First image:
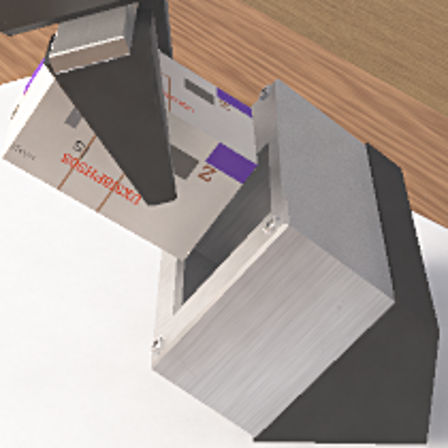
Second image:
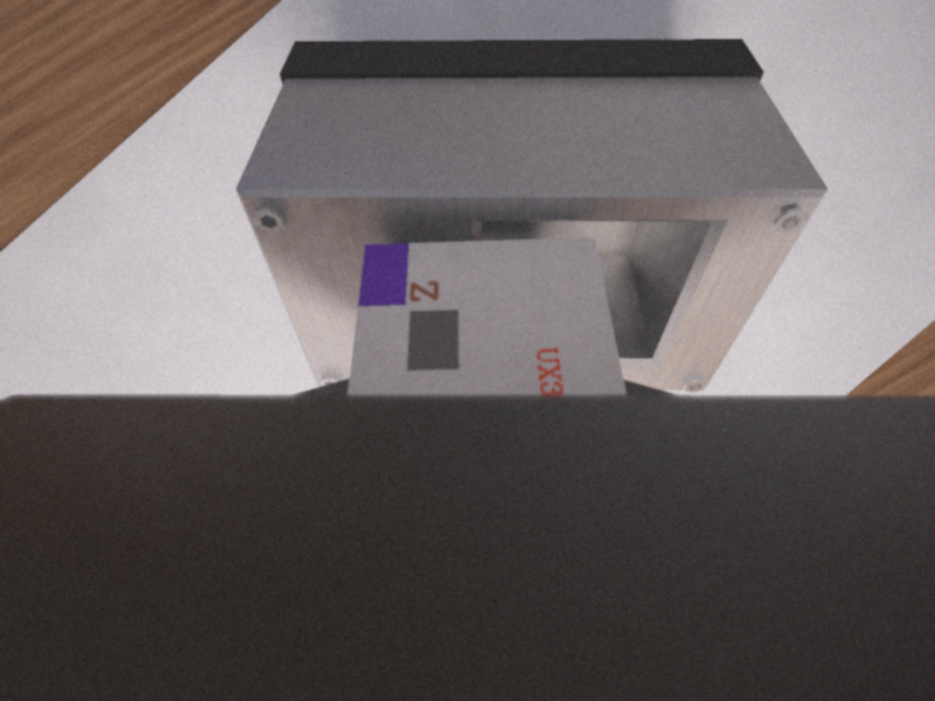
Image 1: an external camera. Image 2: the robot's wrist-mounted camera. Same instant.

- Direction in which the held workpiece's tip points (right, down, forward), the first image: [0.82, 0.47, 0.31]
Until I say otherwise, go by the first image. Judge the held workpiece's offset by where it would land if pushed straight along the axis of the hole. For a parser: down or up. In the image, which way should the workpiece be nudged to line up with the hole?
down
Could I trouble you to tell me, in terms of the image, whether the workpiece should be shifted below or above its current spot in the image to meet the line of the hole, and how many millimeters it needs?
Below, 11.4 mm
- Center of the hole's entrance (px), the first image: (221, 226)
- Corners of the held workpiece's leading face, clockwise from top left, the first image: (251, 108), (257, 165), (183, 261), (182, 199)
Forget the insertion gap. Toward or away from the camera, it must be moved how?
Toward the camera
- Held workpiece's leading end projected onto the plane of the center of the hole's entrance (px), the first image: (226, 189)
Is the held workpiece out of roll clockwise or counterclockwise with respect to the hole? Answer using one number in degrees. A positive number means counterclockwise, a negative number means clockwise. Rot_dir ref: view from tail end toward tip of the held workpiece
1
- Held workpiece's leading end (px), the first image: (218, 183)
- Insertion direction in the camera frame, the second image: [0.02, -0.79, 0.61]
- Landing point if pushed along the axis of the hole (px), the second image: (480, 297)
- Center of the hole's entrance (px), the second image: (580, 305)
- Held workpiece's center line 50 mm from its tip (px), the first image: (95, 110)
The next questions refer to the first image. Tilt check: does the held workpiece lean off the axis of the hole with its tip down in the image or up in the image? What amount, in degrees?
Up, 5 degrees
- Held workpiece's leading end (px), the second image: (480, 310)
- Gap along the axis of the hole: 0.0038 m
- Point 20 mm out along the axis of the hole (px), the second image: (590, 375)
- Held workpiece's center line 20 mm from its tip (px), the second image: (483, 387)
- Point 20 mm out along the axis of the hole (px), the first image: (174, 193)
